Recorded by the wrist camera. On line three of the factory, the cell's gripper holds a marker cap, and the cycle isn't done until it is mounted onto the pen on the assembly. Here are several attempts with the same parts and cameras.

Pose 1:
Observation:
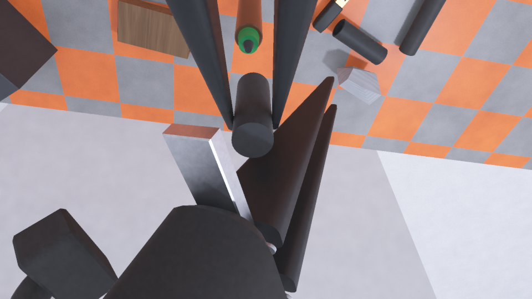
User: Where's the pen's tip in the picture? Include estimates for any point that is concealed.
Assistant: (248, 49)

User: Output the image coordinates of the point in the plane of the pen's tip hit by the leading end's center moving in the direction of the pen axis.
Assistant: (253, 61)

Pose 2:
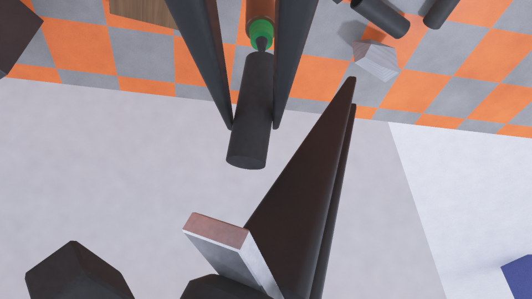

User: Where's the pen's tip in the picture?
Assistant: (261, 49)

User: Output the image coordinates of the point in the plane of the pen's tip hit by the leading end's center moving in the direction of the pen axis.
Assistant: (262, 44)
